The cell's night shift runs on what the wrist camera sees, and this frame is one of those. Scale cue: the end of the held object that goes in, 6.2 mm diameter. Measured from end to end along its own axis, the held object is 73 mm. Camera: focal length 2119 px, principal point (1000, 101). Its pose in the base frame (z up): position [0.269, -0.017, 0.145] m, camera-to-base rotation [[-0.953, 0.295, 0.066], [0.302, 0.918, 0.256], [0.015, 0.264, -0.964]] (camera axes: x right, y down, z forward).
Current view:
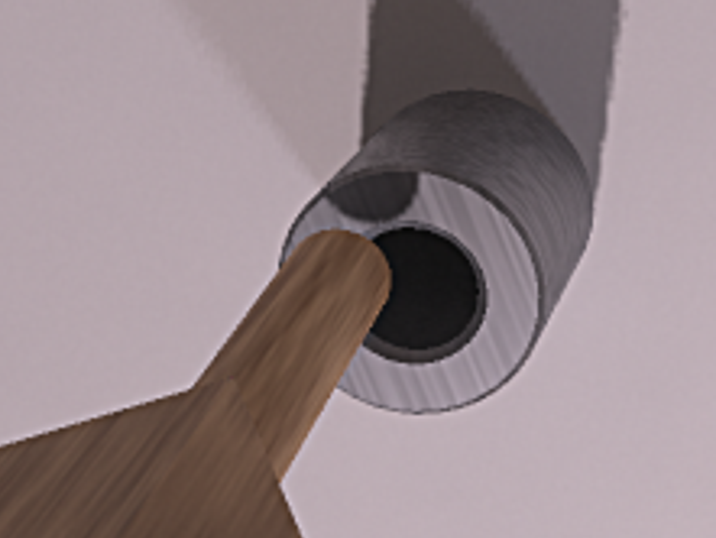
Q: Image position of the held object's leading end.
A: (338, 277)
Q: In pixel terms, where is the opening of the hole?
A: (410, 292)
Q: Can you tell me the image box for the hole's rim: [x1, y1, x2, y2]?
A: [344, 231, 476, 353]
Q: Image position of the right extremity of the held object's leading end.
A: (390, 276)
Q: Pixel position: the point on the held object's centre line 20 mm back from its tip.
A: (249, 413)
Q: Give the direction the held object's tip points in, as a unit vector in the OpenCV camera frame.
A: [-0.07, -0.27, 0.96]
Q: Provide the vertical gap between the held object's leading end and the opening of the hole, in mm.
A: 5.1
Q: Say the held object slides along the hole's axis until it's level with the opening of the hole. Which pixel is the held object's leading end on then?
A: (361, 249)
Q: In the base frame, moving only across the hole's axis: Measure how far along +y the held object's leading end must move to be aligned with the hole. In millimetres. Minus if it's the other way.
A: +3.6
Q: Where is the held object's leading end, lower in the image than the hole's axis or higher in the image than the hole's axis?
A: higher
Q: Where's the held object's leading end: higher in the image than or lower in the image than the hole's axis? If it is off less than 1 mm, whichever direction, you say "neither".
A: higher
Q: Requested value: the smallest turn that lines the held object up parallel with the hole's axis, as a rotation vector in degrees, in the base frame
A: [1, 3, 0]
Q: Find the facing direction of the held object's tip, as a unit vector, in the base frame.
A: [0.05, -0.02, -1.00]
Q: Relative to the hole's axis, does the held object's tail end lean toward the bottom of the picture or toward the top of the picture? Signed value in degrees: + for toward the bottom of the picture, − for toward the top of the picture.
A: 0
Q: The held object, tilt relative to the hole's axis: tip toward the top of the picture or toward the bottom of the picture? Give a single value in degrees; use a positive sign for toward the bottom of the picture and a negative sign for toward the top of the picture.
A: 0
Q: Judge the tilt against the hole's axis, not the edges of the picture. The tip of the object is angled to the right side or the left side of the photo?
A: It is angled to the left side.
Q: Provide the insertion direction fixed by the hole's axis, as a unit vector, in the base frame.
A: [0.00, 0.00, -1.00]
